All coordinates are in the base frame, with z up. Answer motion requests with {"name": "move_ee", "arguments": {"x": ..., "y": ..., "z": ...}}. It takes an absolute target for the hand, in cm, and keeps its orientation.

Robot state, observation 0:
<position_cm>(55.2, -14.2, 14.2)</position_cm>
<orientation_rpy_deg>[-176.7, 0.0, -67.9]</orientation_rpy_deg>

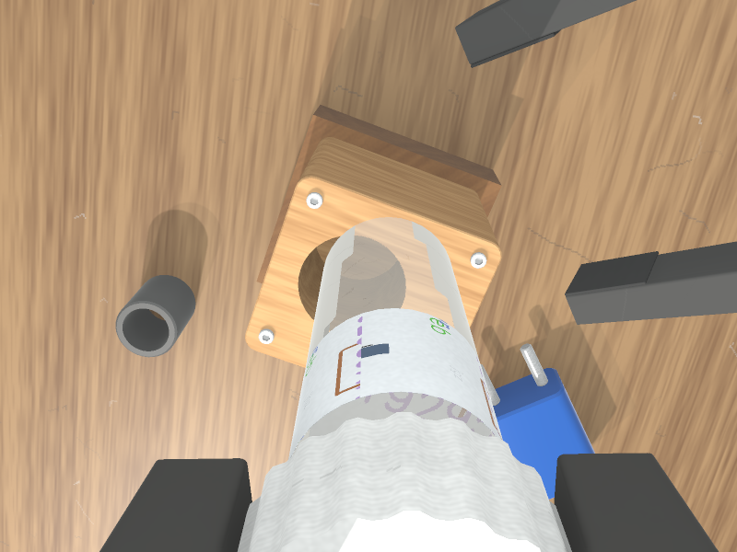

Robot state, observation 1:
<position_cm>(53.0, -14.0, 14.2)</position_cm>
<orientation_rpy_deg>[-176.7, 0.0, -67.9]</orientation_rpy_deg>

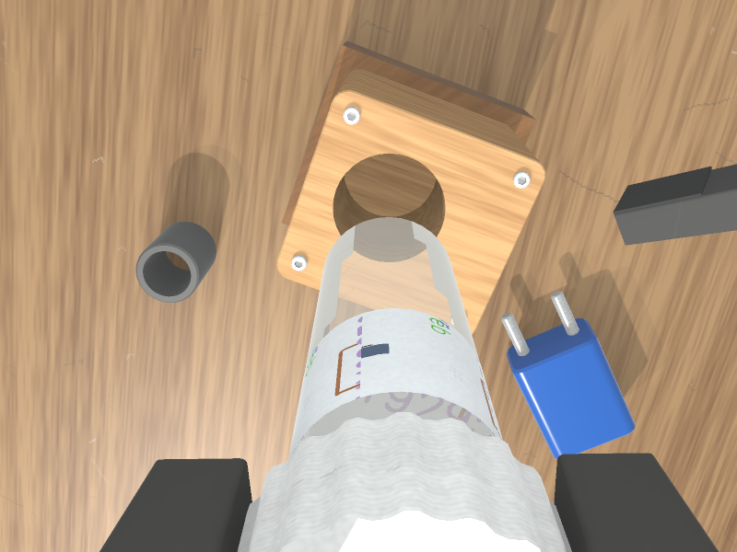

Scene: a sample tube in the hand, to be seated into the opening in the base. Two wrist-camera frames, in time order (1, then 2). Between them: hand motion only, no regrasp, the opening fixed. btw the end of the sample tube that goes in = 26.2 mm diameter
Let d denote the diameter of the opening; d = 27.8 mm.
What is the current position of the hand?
(53.0, -14.0, 14.2)

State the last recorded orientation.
[-176.7, 0.0, -67.9]

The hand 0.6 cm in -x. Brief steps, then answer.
Now at (53.0, -14.0, 14.2)
Move by (-0.6, 0.0, 0.0)
x: 53.0 - 0.6 = 52.4
y: -14.0 + 0.0 = -14.0
z: 14.2 + 0.0 = 14.2
So: {"name": "move_ee", "arguments": {"x": 52.4, "y": -14.0, "z": 14.2}}
